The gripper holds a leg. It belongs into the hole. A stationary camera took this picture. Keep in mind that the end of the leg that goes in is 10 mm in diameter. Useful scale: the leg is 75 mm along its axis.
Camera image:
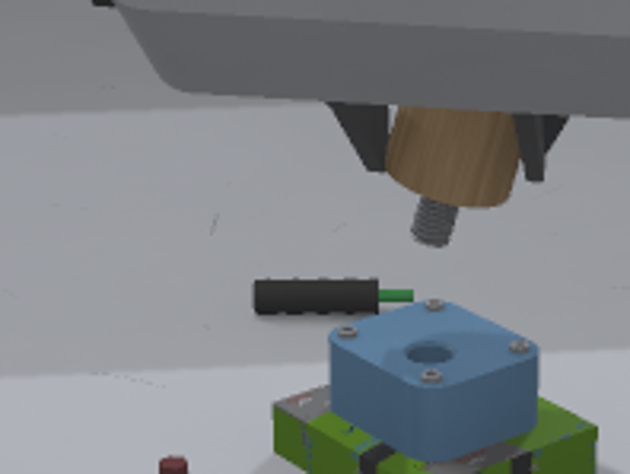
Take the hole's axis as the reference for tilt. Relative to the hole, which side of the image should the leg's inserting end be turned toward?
Right
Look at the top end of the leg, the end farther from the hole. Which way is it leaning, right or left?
Right
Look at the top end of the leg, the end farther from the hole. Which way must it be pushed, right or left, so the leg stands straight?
Left
